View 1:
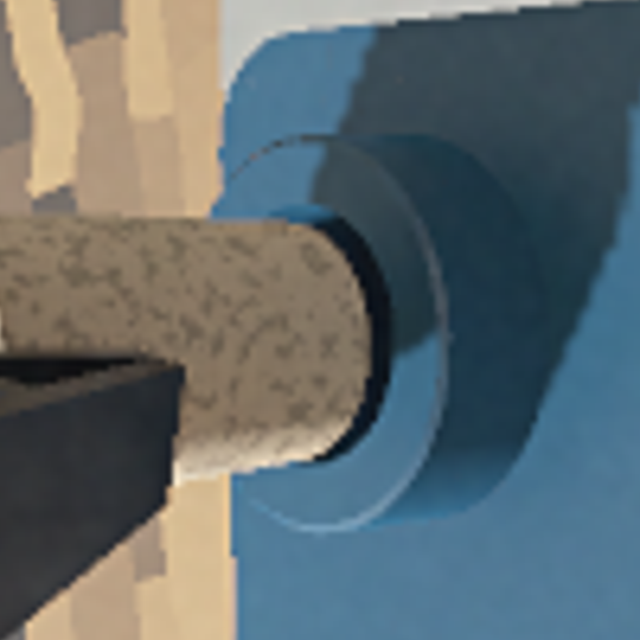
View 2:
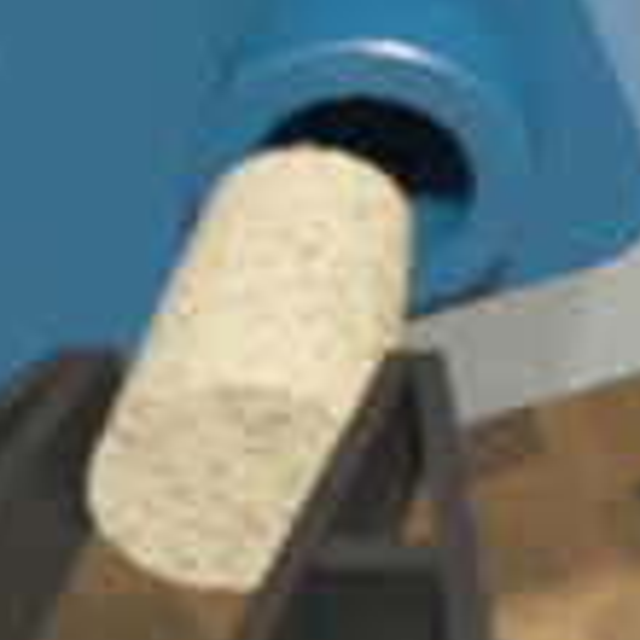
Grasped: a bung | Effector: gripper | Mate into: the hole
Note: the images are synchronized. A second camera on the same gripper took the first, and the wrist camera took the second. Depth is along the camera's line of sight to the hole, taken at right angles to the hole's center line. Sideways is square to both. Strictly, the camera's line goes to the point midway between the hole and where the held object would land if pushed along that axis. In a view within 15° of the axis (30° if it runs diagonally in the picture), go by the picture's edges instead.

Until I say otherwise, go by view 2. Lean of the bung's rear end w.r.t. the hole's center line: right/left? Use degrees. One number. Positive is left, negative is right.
0

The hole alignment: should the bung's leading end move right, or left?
Right

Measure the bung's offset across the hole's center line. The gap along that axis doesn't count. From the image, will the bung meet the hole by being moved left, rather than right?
No

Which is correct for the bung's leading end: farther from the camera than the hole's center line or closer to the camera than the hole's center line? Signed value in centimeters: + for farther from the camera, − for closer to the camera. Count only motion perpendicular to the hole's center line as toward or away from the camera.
0.15

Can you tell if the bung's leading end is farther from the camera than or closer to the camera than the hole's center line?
Farther
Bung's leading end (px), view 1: (288, 340)
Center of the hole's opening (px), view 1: (305, 333)
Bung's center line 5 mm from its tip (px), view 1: (216, 345)
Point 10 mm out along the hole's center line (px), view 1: (162, 343)
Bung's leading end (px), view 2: (308, 230)
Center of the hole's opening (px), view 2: (363, 184)
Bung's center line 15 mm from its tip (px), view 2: (266, 384)
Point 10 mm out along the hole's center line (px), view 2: (341, 277)
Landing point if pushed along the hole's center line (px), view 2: (318, 195)
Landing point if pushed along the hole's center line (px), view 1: (342, 336)

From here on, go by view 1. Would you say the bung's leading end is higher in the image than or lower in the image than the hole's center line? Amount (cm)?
0.03 cm lower

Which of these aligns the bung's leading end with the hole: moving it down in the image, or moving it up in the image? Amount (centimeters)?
0.03 cm up
